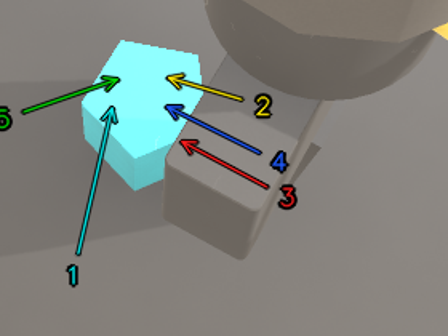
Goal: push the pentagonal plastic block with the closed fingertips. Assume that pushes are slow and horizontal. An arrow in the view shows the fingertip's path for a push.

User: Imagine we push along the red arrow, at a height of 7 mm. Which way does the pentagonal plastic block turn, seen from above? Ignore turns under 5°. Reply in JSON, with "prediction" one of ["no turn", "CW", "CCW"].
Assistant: {"prediction": "no turn"}
